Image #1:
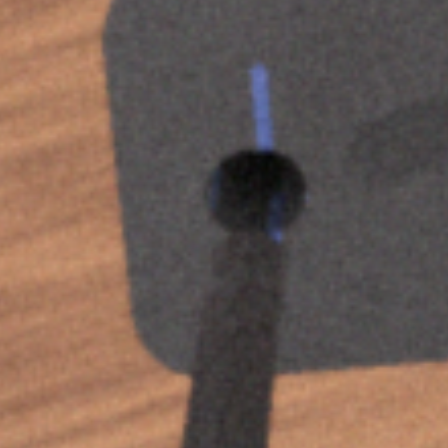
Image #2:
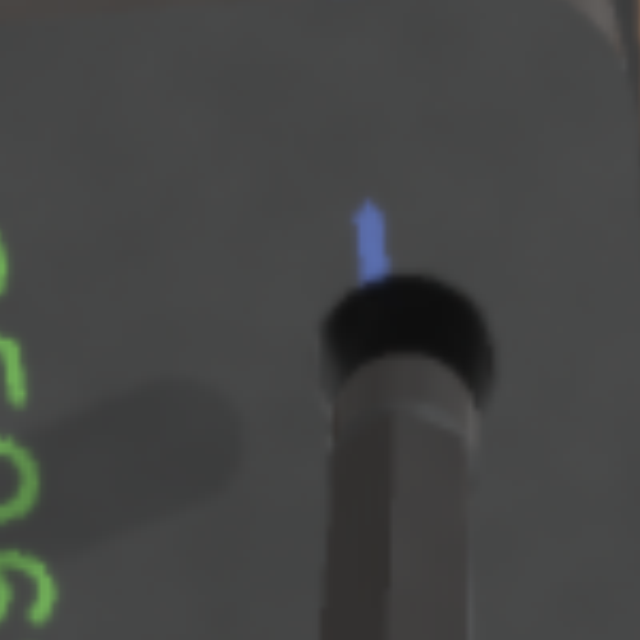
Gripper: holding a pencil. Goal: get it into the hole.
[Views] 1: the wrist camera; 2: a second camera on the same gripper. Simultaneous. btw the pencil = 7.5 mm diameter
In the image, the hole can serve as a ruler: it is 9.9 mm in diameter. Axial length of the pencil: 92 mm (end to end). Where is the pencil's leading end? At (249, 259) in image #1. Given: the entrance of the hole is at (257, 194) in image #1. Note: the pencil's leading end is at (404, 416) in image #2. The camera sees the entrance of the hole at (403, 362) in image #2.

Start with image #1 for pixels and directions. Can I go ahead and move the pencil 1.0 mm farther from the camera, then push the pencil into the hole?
Not yet. That move goes the wrong way. Shift the pencil 1.0 mm closer to the camera. Then slide it straight in.
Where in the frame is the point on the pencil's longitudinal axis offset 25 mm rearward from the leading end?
(229, 412)
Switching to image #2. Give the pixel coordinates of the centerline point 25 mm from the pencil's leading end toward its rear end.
(399, 597)
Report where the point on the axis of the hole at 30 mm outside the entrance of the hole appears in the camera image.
(407, 573)
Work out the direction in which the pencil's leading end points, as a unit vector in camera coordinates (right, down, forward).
[0.01, -0.44, 0.90]
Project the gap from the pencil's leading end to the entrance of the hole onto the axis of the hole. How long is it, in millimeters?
11.2 mm
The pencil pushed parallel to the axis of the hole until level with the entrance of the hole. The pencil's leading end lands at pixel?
(403, 345)
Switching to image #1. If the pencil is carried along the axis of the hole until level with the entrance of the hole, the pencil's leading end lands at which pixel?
(257, 203)
